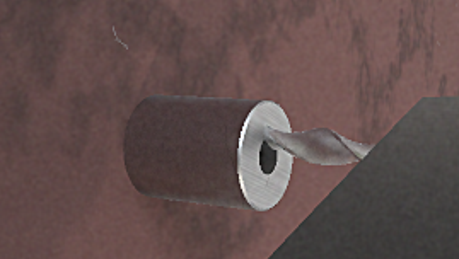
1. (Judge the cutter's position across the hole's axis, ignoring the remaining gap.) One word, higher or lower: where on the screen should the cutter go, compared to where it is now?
lower
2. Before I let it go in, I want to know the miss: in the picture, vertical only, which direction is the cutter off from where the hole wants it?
Up
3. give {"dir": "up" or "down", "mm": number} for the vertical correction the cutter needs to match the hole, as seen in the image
{"dir": "down", "mm": 3.3}
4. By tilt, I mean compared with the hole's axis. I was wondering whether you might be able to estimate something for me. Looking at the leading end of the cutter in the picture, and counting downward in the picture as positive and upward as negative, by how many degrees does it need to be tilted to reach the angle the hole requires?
+4°
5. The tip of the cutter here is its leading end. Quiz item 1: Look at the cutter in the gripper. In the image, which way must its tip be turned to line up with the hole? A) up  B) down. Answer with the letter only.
B
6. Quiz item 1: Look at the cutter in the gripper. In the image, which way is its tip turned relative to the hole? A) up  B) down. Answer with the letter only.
A
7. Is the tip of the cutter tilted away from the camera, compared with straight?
Yes
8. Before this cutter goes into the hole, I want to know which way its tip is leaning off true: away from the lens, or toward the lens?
Away from the lens
